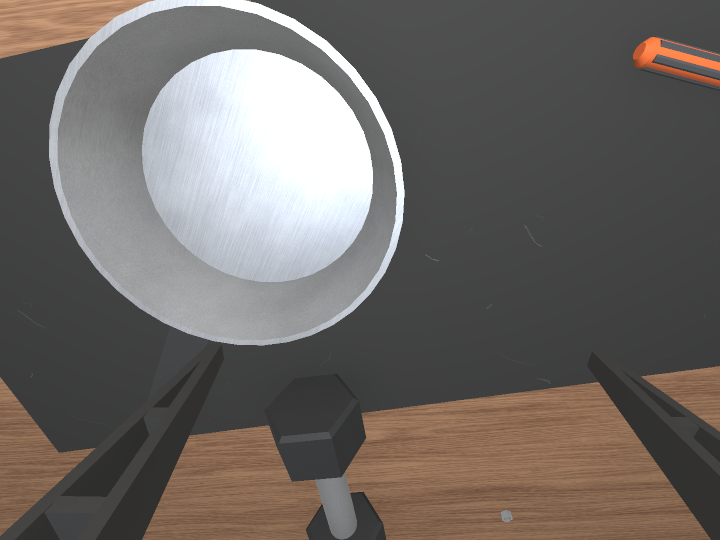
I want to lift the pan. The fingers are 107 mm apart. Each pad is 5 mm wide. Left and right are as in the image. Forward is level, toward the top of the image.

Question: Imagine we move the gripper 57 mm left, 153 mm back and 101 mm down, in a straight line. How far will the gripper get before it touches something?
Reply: All the way

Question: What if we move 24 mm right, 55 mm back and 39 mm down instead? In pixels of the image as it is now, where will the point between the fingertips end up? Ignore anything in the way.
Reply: [444, 399]

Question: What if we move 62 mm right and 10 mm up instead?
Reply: [643, 380]
